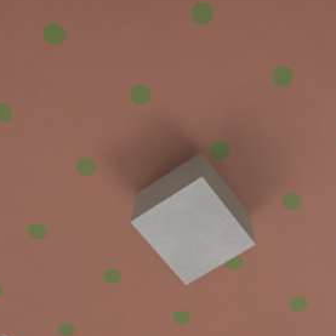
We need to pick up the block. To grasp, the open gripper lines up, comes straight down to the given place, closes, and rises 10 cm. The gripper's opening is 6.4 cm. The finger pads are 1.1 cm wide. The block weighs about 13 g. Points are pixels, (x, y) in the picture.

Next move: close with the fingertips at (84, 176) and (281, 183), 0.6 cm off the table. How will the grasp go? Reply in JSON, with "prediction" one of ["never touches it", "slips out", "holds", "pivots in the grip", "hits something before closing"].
{"prediction": "slips out"}
